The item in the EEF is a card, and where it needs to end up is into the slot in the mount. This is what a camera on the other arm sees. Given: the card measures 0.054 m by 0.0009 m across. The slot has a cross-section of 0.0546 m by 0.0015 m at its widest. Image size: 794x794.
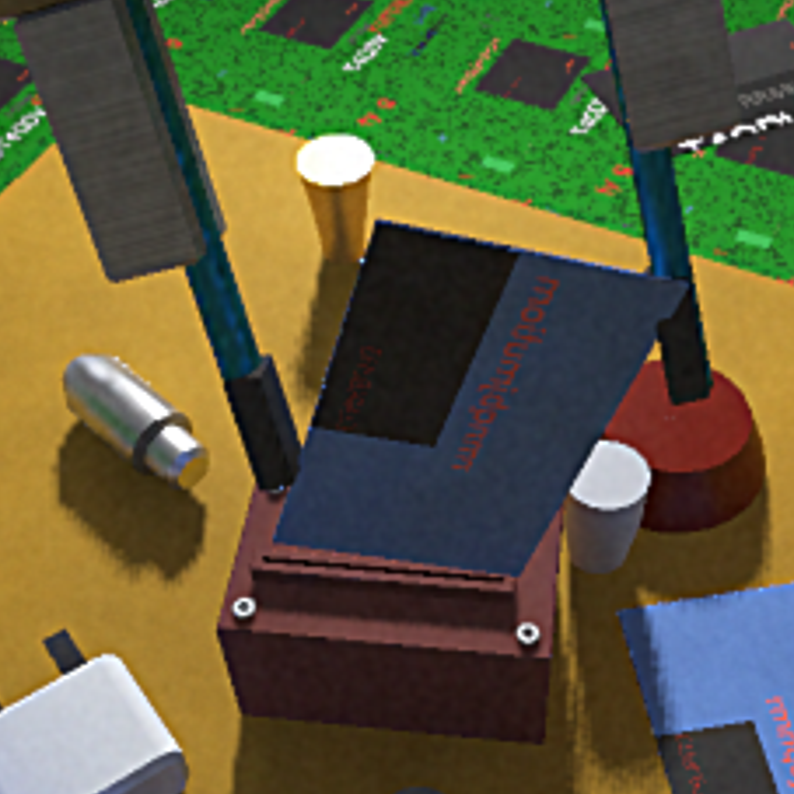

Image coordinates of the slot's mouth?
[382, 569]
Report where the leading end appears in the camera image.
[398, 559]
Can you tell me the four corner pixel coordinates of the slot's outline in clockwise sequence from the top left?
[266, 556], [501, 577], [500, 582], [264, 562]
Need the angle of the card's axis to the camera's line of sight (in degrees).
39°
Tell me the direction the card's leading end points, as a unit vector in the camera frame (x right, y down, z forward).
[-0.28, 0.59, 0.75]
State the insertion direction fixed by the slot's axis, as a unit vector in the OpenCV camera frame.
[0.03, 0.60, 0.80]
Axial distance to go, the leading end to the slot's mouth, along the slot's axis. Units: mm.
13 mm
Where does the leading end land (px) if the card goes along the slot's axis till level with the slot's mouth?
[401, 595]
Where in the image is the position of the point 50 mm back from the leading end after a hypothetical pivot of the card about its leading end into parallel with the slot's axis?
[385, 398]
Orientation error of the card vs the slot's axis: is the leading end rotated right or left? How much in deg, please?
left, 18°
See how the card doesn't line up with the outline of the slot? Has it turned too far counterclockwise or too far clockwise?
counterclockwise
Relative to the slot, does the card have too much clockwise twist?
No.
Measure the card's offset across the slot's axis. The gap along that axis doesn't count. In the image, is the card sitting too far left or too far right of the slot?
Right
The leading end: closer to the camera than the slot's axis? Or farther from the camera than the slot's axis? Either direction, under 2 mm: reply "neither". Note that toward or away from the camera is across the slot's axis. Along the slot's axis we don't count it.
closer
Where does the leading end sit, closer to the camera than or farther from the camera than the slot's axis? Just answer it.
closer
